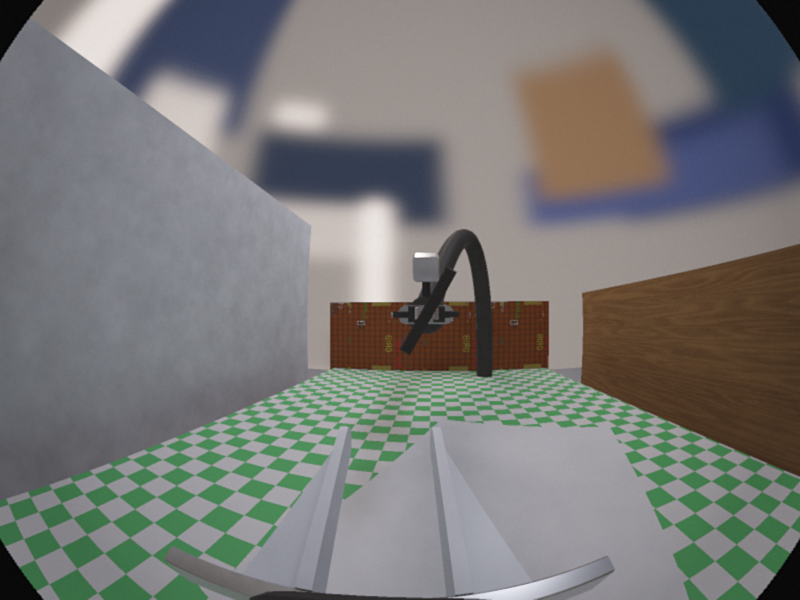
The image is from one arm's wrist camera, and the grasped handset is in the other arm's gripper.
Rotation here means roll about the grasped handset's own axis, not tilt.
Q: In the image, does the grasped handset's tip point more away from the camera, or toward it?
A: toward
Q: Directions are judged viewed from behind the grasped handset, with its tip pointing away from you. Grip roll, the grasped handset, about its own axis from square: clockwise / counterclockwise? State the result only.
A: counterclockwise
